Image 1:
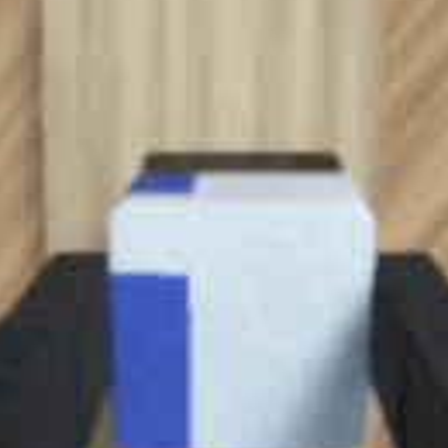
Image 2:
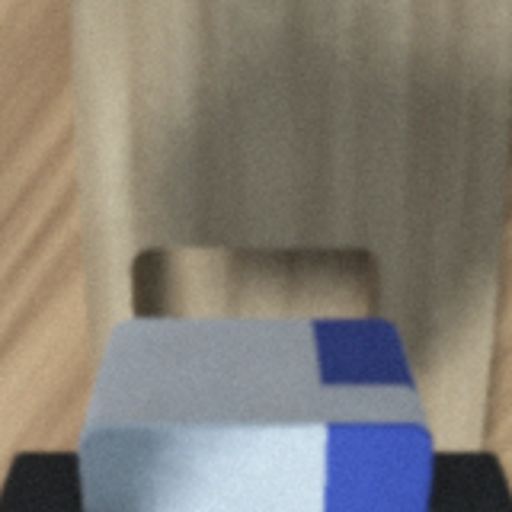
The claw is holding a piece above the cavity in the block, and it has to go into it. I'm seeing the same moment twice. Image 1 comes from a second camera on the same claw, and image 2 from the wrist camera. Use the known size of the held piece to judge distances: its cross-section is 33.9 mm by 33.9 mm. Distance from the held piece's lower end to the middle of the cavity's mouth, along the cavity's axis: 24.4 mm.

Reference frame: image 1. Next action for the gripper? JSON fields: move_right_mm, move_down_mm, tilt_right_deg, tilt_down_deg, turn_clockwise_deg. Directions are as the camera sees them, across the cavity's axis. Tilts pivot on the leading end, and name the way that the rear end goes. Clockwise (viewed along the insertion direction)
{"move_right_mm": -0.1, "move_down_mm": 0.1, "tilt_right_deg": 0, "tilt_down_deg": 0, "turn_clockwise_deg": 0}
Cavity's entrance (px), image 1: [241, 250]
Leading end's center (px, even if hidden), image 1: [242, 284]
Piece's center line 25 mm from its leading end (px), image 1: [240, 330]
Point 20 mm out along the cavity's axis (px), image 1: [241, 278]
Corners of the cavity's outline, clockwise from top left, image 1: [139, 150], [342, 150], [339, 345], [143, 345]
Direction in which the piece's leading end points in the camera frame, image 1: [0.01, -0.12, 0.99]
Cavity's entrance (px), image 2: [255, 363]
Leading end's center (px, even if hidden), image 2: [254, 445]
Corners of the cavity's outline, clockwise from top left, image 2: [129, 248], [382, 248], [370, 468], [140, 468]
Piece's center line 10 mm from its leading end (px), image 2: [255, 488]
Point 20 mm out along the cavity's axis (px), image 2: [255, 428]
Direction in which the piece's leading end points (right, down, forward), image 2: [-0.01, -0.51, 0.86]
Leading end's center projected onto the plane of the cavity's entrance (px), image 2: [255, 363]
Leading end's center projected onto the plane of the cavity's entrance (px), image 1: [242, 249]

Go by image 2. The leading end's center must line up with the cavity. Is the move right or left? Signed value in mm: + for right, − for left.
0.1
